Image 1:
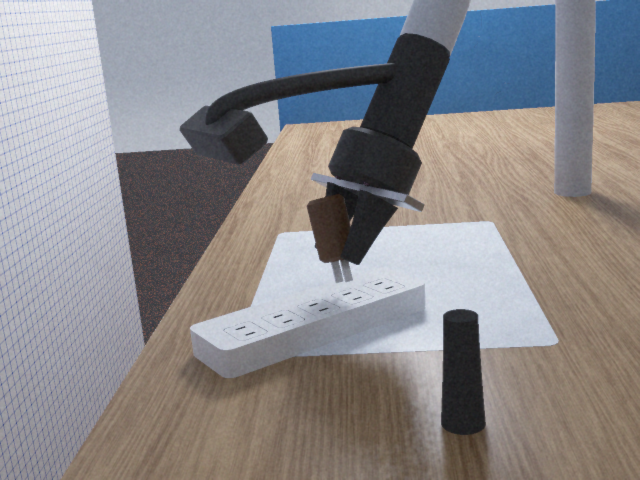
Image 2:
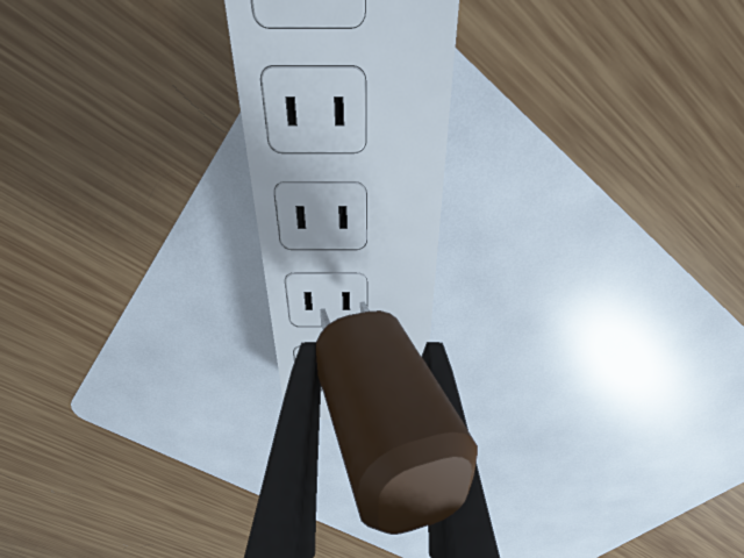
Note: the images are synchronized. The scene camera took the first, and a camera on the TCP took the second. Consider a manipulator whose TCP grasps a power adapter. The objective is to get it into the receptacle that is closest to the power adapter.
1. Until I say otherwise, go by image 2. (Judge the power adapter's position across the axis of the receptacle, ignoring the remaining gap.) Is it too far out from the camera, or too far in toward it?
Too far in toward the camera, 2.9 mm.

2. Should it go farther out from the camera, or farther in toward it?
Farther out from the camera, 2.9 mm.

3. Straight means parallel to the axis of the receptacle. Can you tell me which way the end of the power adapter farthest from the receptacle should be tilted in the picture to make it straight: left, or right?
Left

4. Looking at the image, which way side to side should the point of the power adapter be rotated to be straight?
Right

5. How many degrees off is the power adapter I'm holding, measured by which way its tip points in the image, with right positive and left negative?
-18°

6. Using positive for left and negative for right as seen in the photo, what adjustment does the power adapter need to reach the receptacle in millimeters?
+5.5 mm

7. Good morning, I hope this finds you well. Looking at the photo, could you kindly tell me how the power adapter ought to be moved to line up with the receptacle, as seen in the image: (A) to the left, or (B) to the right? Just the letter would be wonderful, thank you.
A
